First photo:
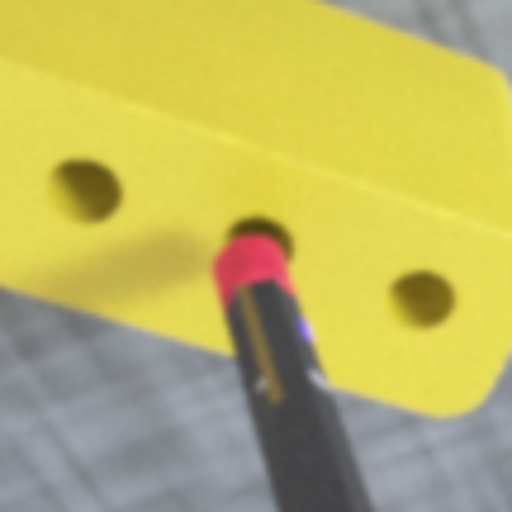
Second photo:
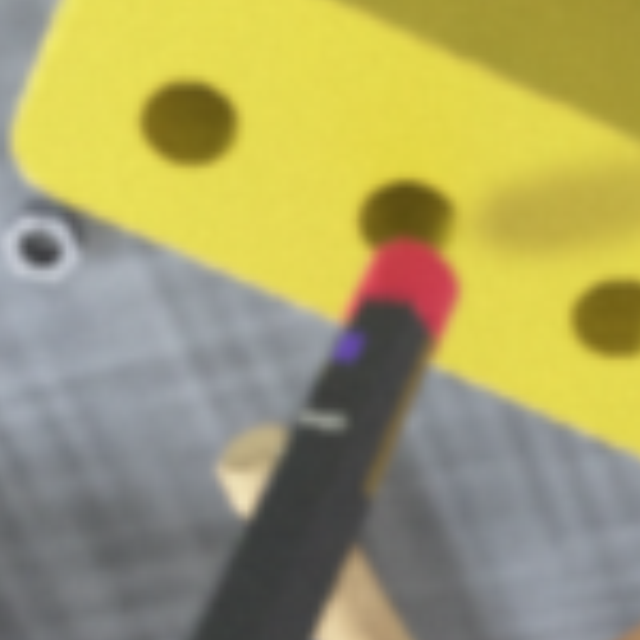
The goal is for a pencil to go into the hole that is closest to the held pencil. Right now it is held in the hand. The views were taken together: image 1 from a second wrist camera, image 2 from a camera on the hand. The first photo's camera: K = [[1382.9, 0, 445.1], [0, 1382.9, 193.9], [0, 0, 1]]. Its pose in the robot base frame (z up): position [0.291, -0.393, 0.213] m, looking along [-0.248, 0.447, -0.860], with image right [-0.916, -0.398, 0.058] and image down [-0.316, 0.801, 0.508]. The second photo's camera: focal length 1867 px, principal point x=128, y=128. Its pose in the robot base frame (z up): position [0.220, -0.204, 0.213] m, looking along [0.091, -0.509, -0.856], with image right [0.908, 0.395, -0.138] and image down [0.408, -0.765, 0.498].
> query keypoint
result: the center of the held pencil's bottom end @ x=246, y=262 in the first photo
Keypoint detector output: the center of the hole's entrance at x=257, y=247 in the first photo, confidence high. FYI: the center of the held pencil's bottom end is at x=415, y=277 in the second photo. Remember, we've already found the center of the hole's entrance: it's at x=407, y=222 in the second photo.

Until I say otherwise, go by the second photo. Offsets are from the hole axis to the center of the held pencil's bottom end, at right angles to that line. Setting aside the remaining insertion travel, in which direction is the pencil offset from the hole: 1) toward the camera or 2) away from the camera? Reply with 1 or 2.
2
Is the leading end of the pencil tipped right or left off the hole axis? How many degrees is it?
13 deg right
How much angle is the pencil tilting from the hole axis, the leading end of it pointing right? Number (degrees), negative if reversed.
13
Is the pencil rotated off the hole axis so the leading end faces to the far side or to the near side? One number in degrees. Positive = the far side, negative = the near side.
1
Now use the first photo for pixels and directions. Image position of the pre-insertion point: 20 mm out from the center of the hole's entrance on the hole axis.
x=248, y=336
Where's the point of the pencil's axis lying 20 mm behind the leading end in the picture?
x=275, y=353
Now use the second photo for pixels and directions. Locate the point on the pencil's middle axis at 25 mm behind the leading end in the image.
x=344, y=431
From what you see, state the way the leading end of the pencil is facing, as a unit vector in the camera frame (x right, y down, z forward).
[0.37, -0.46, 0.81]
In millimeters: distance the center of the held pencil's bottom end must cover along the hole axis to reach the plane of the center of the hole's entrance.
7 mm
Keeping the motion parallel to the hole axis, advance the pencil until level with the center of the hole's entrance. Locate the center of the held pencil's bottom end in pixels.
x=415, y=239
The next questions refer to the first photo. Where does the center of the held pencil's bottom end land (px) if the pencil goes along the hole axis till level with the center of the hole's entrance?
x=249, y=235
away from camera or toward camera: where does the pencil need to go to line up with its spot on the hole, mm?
away from camera, 2 mm
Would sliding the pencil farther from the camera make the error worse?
No
